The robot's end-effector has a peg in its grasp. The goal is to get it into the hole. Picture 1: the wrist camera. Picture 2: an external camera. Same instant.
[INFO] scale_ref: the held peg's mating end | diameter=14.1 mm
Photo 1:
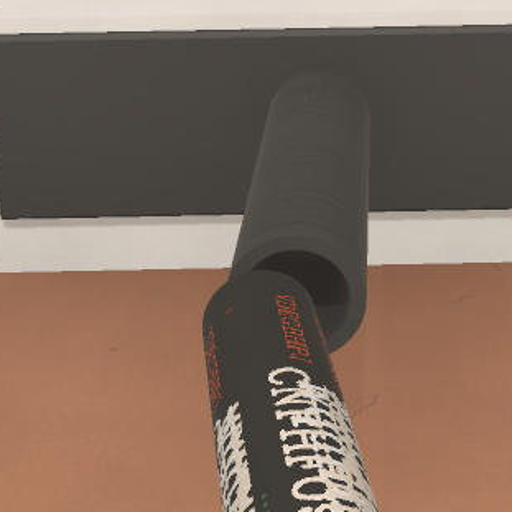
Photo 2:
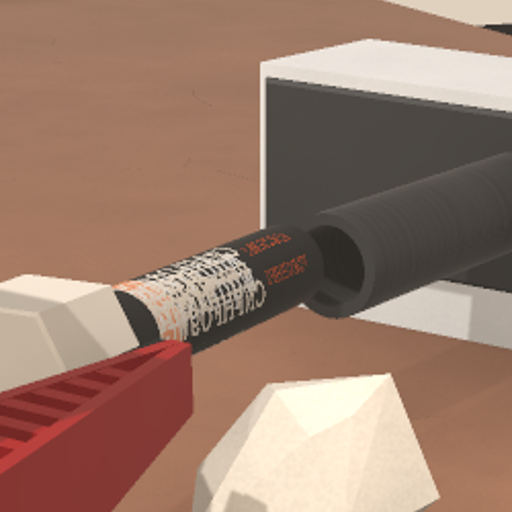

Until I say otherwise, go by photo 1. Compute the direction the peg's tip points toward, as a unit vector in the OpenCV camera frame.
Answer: [-0.21, -0.22, 0.95]

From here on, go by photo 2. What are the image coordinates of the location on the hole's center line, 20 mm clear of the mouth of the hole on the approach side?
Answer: [259, 291]

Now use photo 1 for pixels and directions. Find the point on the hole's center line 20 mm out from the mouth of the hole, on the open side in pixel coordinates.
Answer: [284, 391]

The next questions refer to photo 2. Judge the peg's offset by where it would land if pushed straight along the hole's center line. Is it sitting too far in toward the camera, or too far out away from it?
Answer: Too far out away from it

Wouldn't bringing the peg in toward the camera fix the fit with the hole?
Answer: Yes

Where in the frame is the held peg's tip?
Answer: [285, 265]

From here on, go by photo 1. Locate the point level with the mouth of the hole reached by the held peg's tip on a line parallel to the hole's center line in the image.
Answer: [264, 292]

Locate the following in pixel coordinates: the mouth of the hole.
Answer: [295, 299]

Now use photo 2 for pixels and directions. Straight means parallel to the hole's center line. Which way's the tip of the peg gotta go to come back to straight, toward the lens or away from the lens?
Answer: Toward

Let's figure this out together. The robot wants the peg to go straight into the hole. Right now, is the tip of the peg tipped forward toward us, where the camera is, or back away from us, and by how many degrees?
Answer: Back away from us, 12 degrees.

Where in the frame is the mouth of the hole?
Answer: [329, 266]

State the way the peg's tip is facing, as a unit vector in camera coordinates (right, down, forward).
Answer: [0.29, -0.20, 0.94]

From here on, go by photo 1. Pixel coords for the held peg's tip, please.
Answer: [259, 322]

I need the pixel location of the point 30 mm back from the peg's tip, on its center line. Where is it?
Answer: [289, 465]

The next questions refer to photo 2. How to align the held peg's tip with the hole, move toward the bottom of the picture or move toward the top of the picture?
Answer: Down

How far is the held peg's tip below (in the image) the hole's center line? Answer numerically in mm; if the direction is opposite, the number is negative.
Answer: -2.7

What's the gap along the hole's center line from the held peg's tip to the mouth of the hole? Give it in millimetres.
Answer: 7.2 mm

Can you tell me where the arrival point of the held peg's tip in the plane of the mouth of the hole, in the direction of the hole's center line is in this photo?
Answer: [310, 256]

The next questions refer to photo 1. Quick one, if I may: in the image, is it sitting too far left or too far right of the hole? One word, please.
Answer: left

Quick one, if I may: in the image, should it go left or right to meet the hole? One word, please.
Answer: right

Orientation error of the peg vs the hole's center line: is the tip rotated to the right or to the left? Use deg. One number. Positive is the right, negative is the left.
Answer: -11

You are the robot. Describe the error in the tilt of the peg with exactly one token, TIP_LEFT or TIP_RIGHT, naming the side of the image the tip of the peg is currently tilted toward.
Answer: TIP_LEFT
